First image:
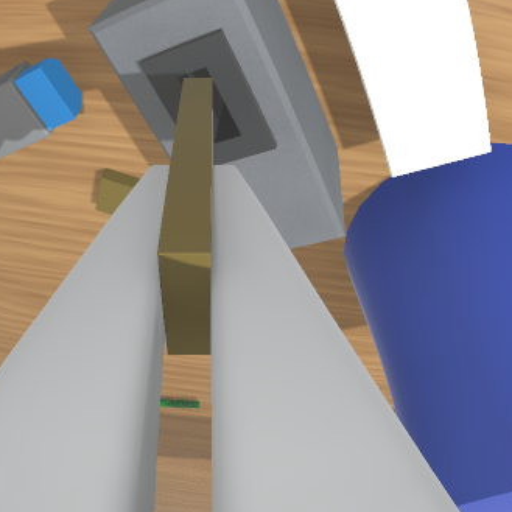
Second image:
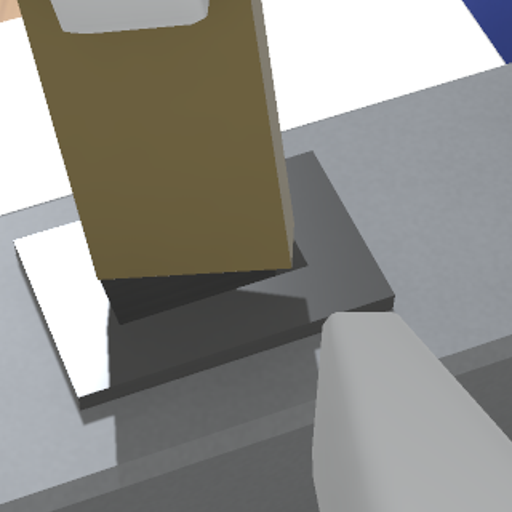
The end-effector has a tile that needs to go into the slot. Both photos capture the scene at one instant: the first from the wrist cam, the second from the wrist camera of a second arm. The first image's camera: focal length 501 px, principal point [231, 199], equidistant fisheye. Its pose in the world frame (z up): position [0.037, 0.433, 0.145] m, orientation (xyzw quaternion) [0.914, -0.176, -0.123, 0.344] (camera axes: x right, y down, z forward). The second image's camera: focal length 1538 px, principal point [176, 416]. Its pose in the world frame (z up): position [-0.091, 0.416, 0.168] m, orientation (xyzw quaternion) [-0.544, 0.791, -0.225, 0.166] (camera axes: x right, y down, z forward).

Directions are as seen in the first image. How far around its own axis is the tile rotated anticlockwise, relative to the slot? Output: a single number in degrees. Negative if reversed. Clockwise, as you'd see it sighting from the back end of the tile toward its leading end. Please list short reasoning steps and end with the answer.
Across its leading end, its midline runs from [184, 116] to [212, 116]
Matched to the slot, that would run from [186, 121] to [211, 111]
So it's rolled about 25° clockwise
So: -25
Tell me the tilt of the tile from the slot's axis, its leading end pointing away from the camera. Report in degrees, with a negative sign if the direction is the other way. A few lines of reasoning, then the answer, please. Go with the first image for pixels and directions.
Leading end at [198, 116]
50 mm back along its center line: [189, 263]
If it were straight, that would be at [149, 297]
The difference has a component of 36.9 px nearer to the camera
At about 4.02 px/mm, that's 36.9 / 4.02 = 9.2 mm
Its back end leans asin(9.2 / 50) = 11° that way, so its leading end points further from the camera
So: 11
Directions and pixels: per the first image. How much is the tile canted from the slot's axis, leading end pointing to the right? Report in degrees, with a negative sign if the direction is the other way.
-5
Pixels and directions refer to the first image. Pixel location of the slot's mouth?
[210, 107]
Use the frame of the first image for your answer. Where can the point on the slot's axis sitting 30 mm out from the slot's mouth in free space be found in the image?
[188, 192]
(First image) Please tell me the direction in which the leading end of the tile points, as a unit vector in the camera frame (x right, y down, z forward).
[-0.03, -0.55, 0.83]
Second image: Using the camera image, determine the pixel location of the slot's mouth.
[201, 267]
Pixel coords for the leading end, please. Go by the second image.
[196, 252]
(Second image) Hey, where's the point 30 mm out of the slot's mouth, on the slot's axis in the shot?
[199, 44]
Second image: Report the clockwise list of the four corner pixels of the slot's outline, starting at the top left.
[94, 269], [279, 212], [308, 265], [119, 325]
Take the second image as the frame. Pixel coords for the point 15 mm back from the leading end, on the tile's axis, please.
[170, 131]
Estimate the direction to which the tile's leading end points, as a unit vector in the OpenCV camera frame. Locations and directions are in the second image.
[0.17, 0.64, 0.75]
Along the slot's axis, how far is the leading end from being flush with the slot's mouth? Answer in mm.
4.8 mm
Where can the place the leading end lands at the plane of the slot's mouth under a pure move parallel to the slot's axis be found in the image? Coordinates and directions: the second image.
[196, 283]
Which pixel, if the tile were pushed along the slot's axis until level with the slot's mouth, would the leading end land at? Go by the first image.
[201, 105]
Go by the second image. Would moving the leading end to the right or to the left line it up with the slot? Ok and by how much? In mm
0.5 mm right
